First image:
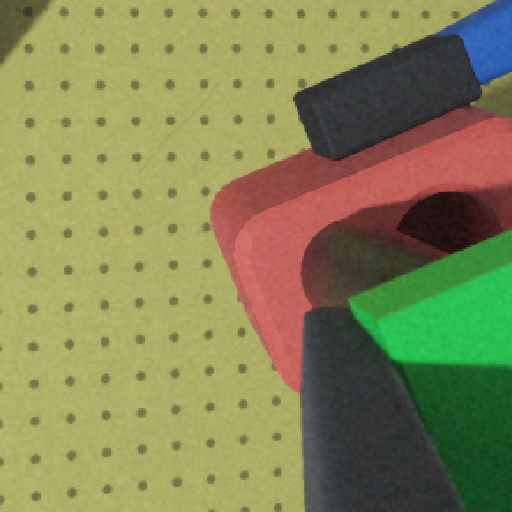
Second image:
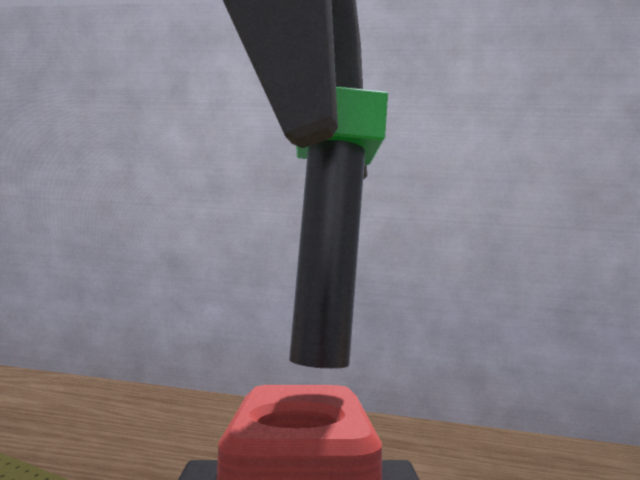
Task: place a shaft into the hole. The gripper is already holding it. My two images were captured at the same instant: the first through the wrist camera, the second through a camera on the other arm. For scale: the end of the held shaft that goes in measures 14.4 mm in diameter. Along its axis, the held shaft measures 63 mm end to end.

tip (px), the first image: (354, 272)
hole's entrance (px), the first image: (452, 250)
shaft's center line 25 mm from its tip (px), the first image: (408, 305)
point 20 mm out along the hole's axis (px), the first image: (501, 285)
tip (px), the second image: (319, 361)
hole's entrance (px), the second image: (297, 413)
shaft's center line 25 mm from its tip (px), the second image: (327, 256)
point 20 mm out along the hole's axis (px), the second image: (299, 310)
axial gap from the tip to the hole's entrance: 8 mm
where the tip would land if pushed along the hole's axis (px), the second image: (318, 395)
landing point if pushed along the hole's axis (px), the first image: (342, 259)

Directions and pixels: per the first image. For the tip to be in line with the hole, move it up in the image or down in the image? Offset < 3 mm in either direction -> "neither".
neither

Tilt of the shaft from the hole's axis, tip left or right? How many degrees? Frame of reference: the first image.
0.7 deg left

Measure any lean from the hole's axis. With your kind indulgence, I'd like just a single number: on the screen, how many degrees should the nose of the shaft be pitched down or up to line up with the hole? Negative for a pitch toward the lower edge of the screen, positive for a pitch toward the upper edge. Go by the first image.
+4.4°

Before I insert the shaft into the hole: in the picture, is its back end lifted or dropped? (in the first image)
Lifted

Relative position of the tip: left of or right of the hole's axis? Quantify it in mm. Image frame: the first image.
15 mm left

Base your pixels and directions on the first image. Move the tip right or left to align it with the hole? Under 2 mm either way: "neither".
right

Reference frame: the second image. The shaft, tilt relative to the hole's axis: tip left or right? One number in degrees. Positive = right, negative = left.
-3.9

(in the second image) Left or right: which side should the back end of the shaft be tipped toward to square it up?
Left
